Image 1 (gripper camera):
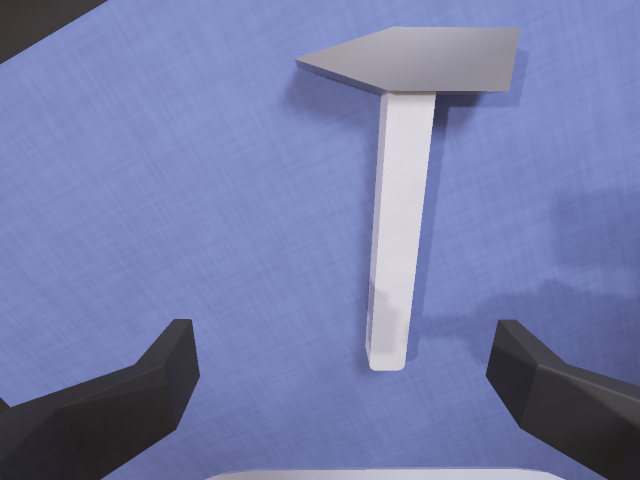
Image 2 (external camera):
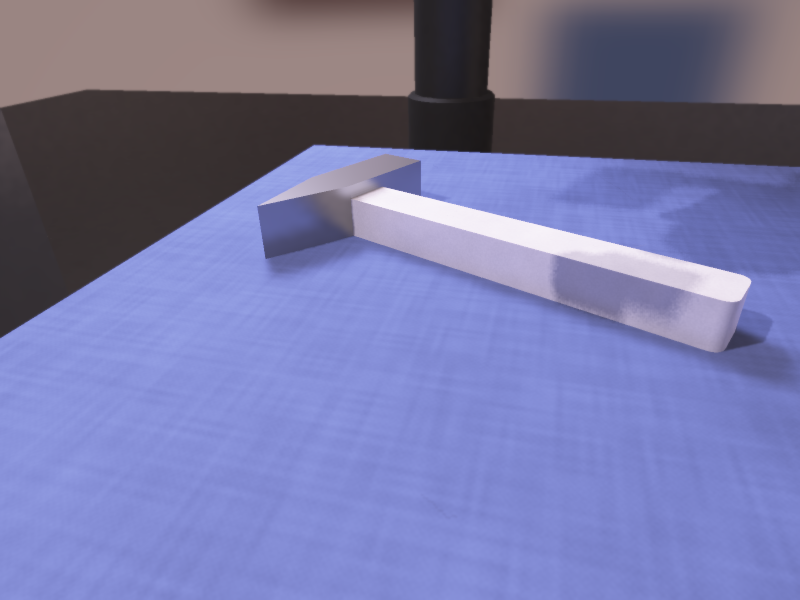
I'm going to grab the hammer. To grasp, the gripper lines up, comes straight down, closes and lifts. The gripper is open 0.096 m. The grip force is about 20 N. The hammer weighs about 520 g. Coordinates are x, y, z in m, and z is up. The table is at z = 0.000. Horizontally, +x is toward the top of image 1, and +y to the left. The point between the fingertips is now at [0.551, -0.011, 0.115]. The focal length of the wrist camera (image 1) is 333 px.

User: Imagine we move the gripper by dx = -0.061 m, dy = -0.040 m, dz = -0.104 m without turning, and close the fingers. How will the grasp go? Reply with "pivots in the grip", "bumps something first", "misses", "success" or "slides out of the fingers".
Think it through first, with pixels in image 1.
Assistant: Open fingertips: [317, 322] and [457, 322]
Their height above the table: 0.011 m
Way in: clear.
The fingers overlap it by 0.009 m from their tips.
Width at the pads: 0.024 m
Once gripped, the pads press on it head-on.
Weight: about 520 g
Center of mass: [415, 85], 0.147 m horizontally from the middle of where it's gripped
That's more twist than the pads can resist.
Answer: pivots in the grip
